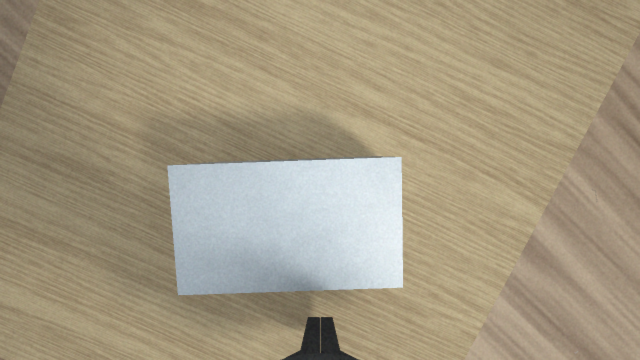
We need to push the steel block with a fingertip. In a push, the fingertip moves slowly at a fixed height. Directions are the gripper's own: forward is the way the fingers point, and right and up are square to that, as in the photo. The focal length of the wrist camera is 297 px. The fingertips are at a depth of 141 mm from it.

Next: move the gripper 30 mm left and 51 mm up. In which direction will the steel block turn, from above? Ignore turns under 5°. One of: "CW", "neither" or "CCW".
CW

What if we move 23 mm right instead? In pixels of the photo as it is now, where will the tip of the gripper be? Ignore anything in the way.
(368, 338)
